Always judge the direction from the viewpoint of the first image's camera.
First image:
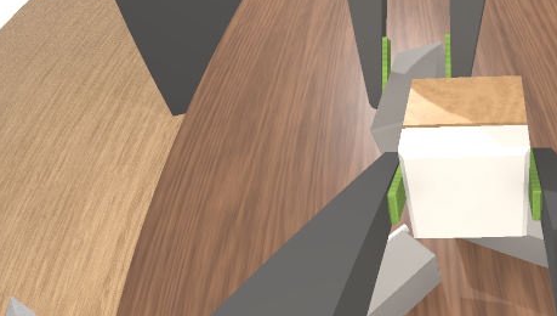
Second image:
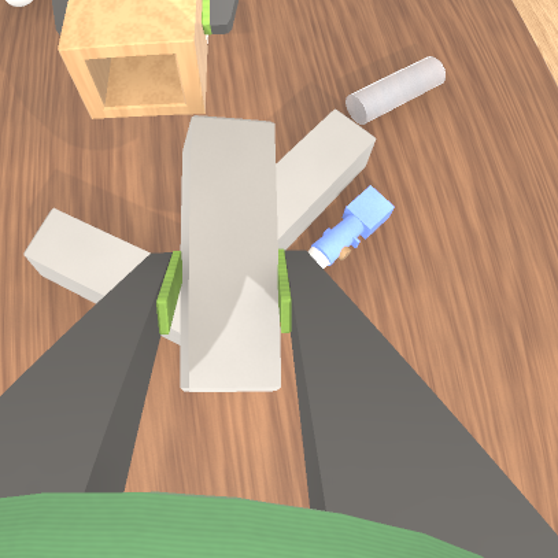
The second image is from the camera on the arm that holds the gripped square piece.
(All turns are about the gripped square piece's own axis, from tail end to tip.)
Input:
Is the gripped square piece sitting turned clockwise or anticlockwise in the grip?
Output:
Anticlockwise
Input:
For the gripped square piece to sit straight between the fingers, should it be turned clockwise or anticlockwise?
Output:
Clockwise
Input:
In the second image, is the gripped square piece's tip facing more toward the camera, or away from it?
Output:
Away
